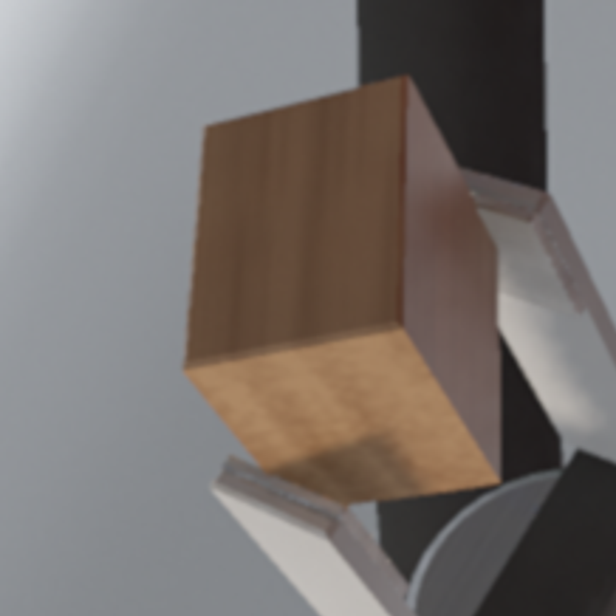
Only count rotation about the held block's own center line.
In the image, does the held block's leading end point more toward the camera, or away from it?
toward
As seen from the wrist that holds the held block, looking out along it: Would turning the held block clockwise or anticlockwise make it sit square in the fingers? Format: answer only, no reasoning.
anticlockwise
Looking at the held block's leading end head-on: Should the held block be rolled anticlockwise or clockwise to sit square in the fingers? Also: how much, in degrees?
clockwise, 32°
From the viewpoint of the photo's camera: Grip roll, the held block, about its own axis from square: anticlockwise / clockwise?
anticlockwise
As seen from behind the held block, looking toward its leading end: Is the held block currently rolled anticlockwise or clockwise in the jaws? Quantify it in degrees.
clockwise, 32°
